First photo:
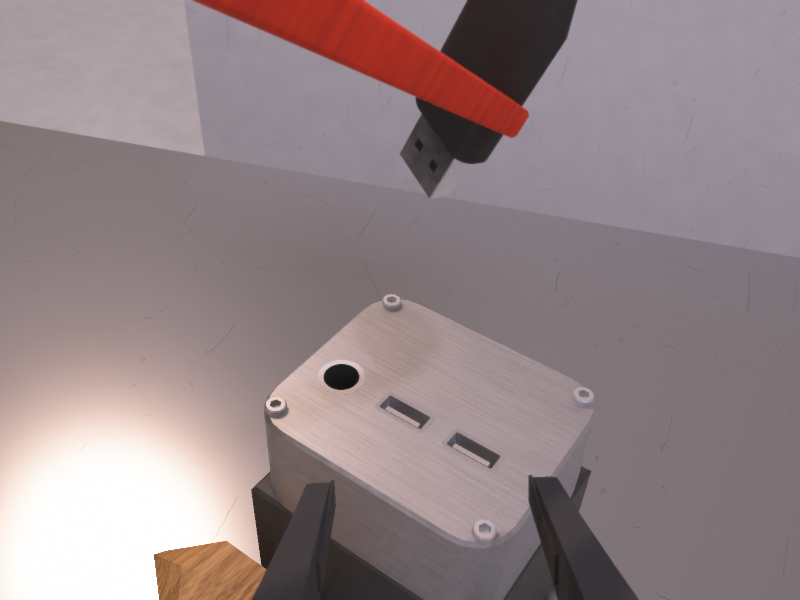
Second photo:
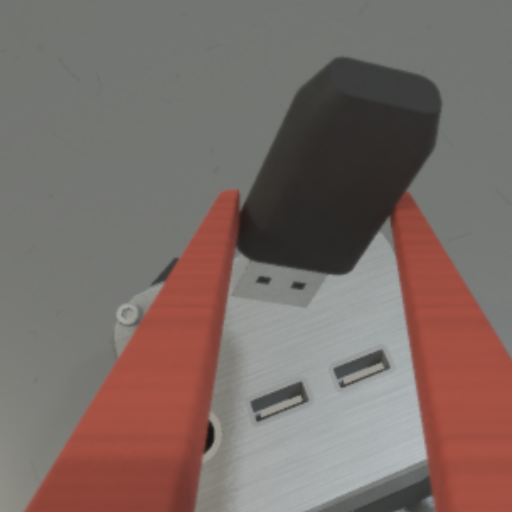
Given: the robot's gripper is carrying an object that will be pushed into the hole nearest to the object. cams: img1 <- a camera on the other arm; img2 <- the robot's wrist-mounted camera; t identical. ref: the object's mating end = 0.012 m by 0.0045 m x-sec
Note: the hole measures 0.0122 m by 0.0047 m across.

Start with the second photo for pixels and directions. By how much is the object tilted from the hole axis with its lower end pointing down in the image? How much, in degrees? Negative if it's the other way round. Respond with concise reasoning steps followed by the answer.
Lower end at [269, 290]
30 mm back along its center line: [339, 166]
If it were straight, that would be at [261, 204]
The difference has a component of 46.8 px up in the image
At about 7.19 px/mm, that's 46.8 / 7.19 = 6.5 mm
Its top leans asin(6.5 / 30) = 13° that way, so its lower end points down in the image
Final answer: +13
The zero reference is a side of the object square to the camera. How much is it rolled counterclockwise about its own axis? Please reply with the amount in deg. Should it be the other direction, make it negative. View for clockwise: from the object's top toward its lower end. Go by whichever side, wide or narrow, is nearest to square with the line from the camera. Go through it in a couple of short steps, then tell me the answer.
Across its lower end, its midline runs from [231, 284] to [306, 296]
Square to the camera, that would run from [235, 270] to [303, 310]
So it's rolled about 25° counterclockwise
Final answer: +25
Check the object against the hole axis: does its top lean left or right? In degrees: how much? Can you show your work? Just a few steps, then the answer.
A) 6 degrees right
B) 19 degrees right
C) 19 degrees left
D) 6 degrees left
Lower end at [269, 290]
30 mm back along its center line: [339, 166]
If it were straight, that would be at [261, 204]
The difference has a component of 77.4 px right
At about 8.03 px/mm, that's 77.4 / 8.03 = 9.6 mm
Its top leans asin(9.6 / 30) = 19° that way, so its lower end points left
Final answer: B
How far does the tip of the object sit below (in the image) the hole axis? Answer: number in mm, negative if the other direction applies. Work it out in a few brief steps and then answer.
Lower end at [269, 290], hole at [279, 401]
Gap along the axis ≈ 67.2 mm
Pushed straight in, it lands at [278, 396]
Its miss has a component of 4.8 px up in the image
Scale that way ≈ 4.7 px/mm
Offset = 4.8 / 4.7 = 1.0 mm
Final answer: -1.0
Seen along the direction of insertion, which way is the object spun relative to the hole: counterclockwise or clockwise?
It's spun clockwise.
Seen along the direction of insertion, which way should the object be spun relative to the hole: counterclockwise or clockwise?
It should be spun counterclockwise.
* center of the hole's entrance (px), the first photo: [404, 412]
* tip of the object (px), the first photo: [422, 175]
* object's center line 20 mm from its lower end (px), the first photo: [470, 95]
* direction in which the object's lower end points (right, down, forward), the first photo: [-0.39, 0.58, 0.71]
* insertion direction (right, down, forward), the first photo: [-0.03, 0.75, 0.66]
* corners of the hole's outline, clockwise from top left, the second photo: [249, 401], [301, 380], [309, 401], [256, 422]
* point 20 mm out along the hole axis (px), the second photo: [277, 377]
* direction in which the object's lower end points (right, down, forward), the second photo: [-0.34, 0.66, 0.67]
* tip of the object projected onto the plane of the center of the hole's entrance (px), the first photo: [407, 409]
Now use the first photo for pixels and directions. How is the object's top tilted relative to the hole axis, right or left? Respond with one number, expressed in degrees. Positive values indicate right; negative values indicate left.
+21
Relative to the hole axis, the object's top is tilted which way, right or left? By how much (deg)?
21 degrees right
